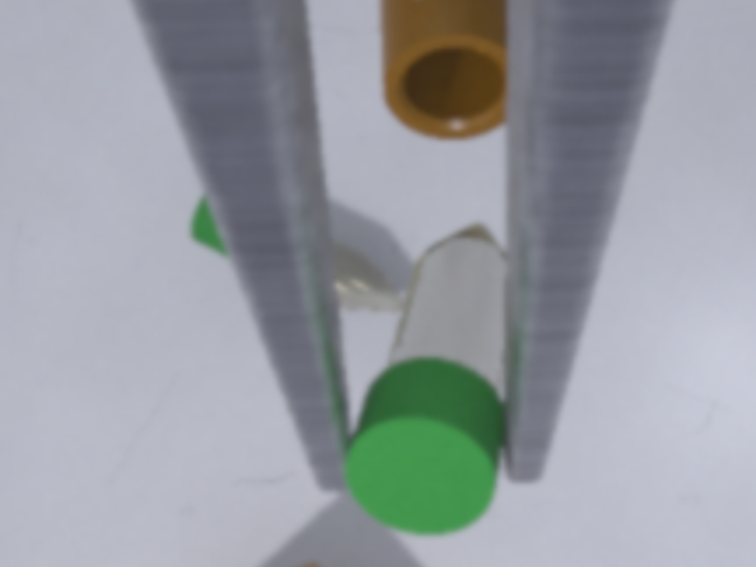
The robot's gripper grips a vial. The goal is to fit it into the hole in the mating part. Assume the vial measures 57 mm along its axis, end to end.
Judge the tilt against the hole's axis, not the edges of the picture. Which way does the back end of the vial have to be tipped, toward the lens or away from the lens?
Away from the lens
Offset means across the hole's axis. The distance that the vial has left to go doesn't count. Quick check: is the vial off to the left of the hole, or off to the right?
It's off to the right.
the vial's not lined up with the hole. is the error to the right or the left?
to the right
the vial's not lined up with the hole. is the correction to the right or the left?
to the left
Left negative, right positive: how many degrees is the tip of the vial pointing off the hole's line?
9.3°
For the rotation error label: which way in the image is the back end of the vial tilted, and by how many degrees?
Left, 9.3°
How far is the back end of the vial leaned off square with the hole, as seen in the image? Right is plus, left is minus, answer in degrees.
-9.3°
